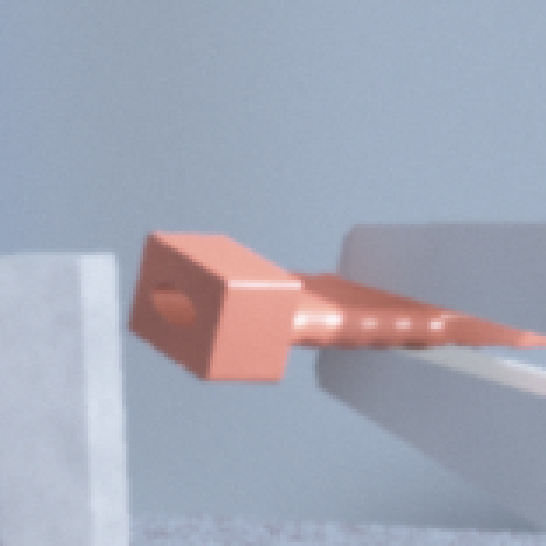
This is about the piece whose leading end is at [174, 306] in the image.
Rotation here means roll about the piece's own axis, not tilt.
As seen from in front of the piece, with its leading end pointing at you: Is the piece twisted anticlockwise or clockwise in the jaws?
clockwise
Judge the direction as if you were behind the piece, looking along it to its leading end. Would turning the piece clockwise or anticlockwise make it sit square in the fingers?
clockwise
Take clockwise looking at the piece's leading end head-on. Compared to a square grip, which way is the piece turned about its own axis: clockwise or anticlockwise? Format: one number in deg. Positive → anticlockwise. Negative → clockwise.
-6.0
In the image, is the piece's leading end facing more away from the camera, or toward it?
toward
